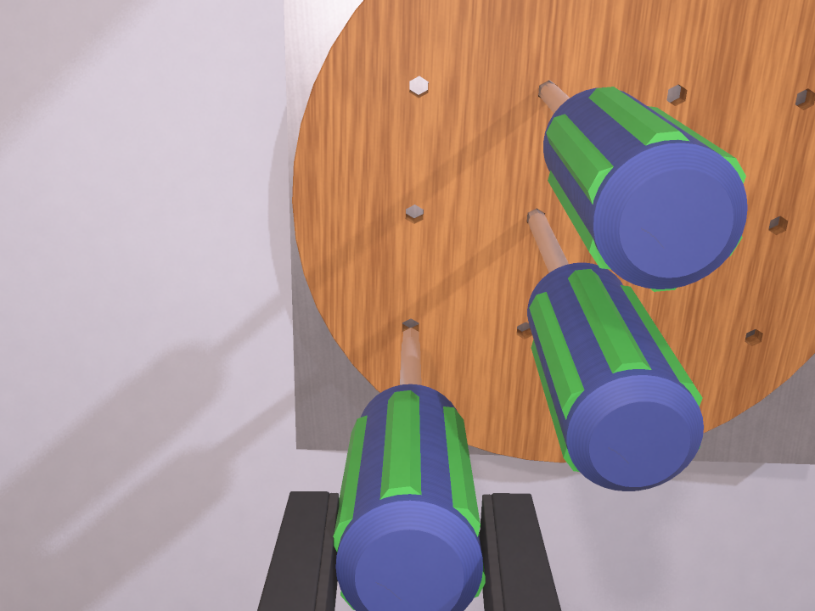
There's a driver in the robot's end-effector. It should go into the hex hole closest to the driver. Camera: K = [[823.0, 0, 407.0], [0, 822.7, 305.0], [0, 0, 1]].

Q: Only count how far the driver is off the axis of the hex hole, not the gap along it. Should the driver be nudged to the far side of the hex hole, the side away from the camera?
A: Yes
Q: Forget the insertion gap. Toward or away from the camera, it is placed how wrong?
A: Too much toward the camera
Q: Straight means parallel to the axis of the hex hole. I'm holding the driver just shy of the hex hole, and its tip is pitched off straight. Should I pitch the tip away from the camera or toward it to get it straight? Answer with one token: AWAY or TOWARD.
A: TOWARD
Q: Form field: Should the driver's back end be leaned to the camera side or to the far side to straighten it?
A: The back end should be leaned 9.2° to the far side.
